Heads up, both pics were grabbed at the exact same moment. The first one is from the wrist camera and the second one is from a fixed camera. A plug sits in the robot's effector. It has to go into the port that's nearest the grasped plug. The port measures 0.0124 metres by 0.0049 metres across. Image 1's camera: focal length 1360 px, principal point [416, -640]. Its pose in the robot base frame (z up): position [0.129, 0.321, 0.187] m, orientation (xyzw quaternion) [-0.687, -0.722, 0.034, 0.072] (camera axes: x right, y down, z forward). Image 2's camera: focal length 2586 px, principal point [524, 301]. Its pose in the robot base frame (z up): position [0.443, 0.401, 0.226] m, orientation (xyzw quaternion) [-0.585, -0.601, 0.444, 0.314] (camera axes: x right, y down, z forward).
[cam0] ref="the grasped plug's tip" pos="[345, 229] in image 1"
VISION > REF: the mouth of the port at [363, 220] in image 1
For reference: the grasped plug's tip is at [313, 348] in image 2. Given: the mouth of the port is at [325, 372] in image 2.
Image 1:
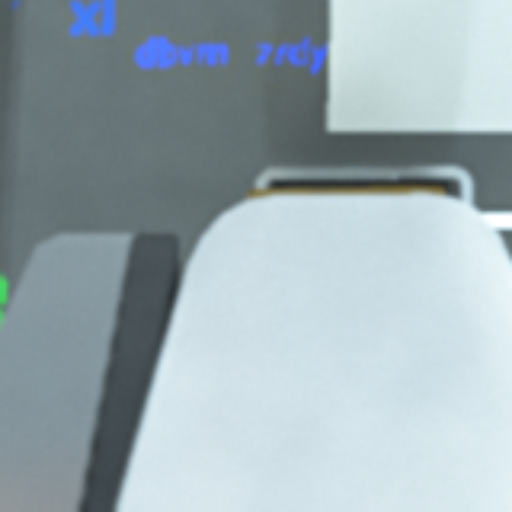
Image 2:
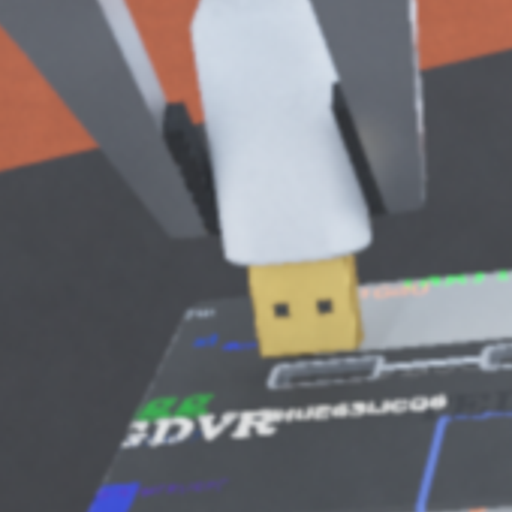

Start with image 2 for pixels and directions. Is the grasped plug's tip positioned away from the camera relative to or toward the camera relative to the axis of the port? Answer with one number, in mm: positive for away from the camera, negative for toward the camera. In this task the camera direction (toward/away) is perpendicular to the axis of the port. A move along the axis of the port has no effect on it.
1

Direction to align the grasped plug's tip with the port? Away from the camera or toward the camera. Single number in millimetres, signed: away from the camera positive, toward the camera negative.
-1
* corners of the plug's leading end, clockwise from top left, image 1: [248, 187], [443, 186], [443, 270], [245, 273]
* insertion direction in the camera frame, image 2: [0.14, 0.90, 0.41]

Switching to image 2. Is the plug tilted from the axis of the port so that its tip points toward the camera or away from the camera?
toward

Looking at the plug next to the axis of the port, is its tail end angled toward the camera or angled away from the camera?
away
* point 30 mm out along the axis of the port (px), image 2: [280, 141]
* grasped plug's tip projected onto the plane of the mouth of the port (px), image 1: [345, 206]

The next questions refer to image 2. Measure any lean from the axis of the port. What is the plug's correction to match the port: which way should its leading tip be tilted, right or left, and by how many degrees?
Right, 3 degrees

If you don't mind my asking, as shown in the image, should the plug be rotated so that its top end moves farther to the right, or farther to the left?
Its top end should move 3° farther to the left.
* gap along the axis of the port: 3 mm
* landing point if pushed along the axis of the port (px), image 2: [317, 370]
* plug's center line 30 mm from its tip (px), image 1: [358, 450]
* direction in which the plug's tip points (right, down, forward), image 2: [0.12, 0.96, 0.25]
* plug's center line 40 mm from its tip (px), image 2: [265, 20]

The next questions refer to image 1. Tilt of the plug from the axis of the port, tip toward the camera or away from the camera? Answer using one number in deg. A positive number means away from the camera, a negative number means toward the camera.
10
